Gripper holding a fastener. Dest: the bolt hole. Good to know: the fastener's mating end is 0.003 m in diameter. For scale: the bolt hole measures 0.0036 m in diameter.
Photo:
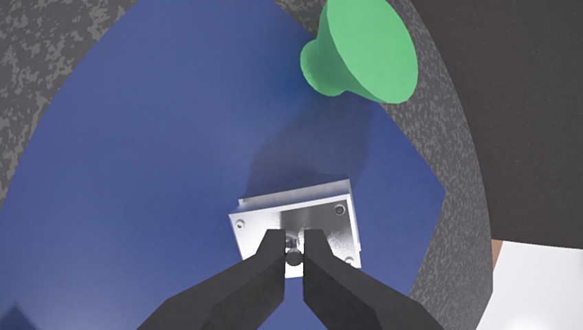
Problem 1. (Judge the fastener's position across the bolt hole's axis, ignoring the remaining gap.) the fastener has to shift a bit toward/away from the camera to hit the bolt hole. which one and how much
away, 3.2 mm

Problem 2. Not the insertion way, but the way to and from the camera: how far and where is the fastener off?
3.2 mm too close to the camera

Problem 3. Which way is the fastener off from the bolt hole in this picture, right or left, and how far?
Right, 1.4 mm

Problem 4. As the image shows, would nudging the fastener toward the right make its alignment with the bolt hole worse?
Yes

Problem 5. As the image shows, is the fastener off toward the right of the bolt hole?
Yes

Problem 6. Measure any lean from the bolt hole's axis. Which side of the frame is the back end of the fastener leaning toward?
Right
